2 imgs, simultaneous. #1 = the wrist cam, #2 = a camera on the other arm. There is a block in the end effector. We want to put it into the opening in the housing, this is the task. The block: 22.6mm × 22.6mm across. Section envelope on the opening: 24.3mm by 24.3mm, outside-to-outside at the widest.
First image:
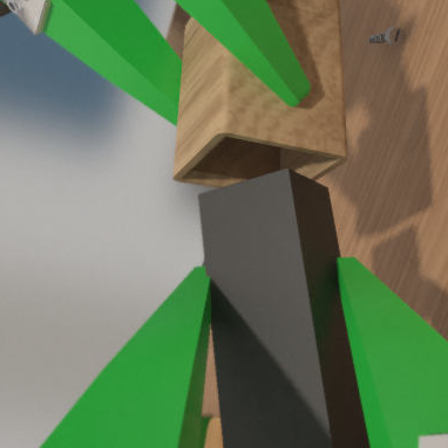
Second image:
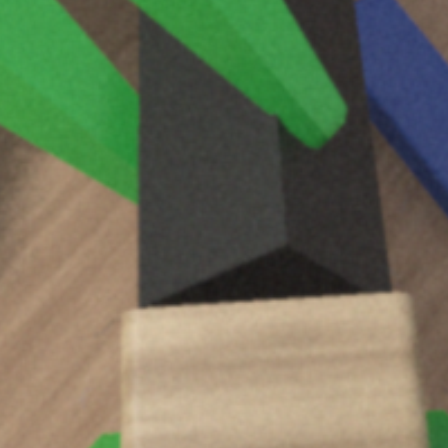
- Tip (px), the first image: [265, 190]
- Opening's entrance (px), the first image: [257, 169]
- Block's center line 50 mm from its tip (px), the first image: [299, 425]
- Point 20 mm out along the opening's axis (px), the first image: [256, 254]
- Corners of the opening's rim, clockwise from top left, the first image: [190, 177], [229, 141], [328, 160], [280, 192]
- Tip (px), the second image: [268, 308]
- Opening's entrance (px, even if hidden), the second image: [269, 341]
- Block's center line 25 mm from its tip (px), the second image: [258, 142]
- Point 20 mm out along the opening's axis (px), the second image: [261, 188]
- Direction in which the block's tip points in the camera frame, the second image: [0.09, 0.82, -0.57]
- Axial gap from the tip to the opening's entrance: 4.8 mm
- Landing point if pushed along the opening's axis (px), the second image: [270, 346]
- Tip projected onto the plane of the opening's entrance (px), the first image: [266, 171]

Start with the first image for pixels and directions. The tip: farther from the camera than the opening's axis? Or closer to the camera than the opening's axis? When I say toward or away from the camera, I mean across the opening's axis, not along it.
Farther

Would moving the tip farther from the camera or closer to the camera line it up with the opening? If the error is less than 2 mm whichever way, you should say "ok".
ok

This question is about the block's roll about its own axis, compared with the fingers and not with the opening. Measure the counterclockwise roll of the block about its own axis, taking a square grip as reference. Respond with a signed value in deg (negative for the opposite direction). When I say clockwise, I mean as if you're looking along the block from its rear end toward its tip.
26

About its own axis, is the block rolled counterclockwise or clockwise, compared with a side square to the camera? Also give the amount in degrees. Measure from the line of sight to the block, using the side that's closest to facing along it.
Counterclockwise, 26°

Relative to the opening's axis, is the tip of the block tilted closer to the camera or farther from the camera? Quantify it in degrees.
Closer, 4°

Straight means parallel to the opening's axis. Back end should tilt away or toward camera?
toward

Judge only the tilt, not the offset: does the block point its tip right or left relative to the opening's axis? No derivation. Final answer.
Left

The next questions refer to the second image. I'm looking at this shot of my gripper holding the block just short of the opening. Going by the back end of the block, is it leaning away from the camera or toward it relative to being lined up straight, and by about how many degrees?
Away from the camera, 9°

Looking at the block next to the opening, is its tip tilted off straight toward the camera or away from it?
Its tip is tilted off toward the camera.

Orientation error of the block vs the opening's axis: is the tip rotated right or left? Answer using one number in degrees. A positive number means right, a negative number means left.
0
